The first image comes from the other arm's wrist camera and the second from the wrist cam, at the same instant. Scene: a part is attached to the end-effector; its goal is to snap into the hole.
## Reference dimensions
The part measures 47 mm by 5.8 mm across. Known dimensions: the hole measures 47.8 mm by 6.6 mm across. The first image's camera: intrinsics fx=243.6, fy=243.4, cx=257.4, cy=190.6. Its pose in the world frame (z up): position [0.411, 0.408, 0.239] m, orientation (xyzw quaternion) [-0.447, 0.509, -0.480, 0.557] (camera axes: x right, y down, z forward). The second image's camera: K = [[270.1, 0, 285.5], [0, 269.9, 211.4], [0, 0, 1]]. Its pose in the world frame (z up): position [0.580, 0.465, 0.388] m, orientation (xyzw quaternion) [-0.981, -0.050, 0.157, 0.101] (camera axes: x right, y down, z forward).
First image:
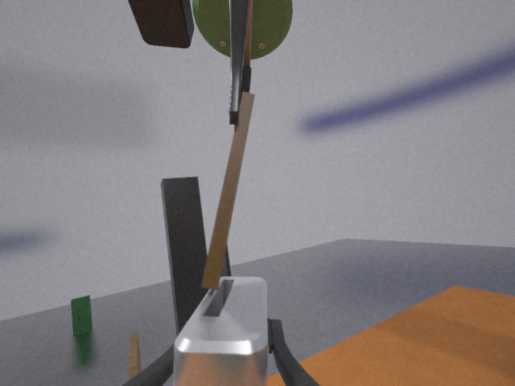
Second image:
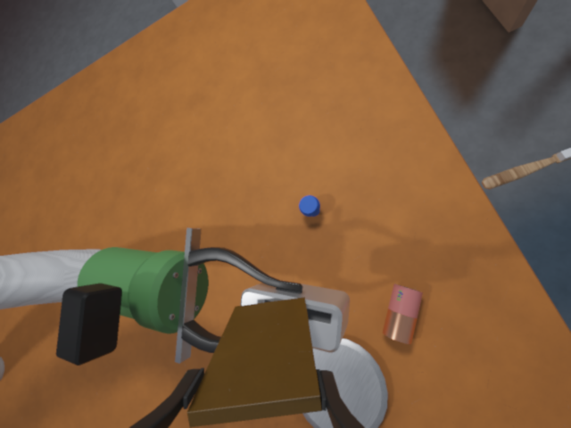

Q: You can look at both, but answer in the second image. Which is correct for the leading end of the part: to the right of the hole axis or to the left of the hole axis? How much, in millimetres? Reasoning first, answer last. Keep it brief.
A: Leading end at [270, 305], hole at [295, 311]
Gap along the axis ≈ 7.7 mm
Pushed straight in, it lands at [274, 302]
Its miss has a component of 21.1 px left
Scale that way ≈ 1.38 px/mm
Offset = 21.1 / 1.38 = 15.3 mm
So: left, 15.3 mm
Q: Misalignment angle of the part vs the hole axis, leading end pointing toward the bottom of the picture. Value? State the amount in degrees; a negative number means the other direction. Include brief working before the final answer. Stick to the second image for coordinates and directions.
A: Leading end at [270, 305]
50 mm back along its center line: [263, 349]
If it were straight, that would be at [231, 331]
The difference has a component of 16.9 px toward the bottom of the picture
At about 2.11 px/mm, that's 16.9 / 2.11 = 8.0 mm
Its back end leans asin(8.0 / 50) = 9° that way, so its leading end points toward the top of the picture
So: -9
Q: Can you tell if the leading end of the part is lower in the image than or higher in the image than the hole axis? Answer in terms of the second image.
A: higher
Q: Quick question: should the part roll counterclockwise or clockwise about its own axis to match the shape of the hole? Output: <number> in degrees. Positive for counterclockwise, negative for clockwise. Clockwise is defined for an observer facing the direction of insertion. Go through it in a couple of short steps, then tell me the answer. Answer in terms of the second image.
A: Across its leading end, its midline runs from [235, 310] to [305, 301]
Matched to the hole, that would run from [235, 303] to [305, 308]
So it's rolled about 12° counterclockwise
So: -12
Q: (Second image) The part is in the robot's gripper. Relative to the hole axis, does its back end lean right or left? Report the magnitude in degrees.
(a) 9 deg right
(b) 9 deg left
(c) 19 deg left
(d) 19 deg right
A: d
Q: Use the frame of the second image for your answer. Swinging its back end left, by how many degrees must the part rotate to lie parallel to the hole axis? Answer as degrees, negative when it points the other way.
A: 19
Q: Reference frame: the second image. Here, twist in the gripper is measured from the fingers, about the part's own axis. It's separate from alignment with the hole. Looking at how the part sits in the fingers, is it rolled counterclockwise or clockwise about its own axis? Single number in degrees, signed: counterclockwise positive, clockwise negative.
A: 8
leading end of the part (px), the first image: [208, 288]
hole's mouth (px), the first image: [221, 293]
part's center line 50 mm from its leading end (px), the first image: [229, 182]
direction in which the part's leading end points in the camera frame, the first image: [-0.14, 0.91, -0.39]
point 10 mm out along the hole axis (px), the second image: [291, 315]
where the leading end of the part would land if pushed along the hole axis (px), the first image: [208, 306]
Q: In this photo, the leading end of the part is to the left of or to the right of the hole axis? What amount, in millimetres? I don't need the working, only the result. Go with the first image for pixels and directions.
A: left, 5.9 mm
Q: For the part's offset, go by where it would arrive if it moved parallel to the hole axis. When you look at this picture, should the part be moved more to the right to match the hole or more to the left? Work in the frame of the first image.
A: right
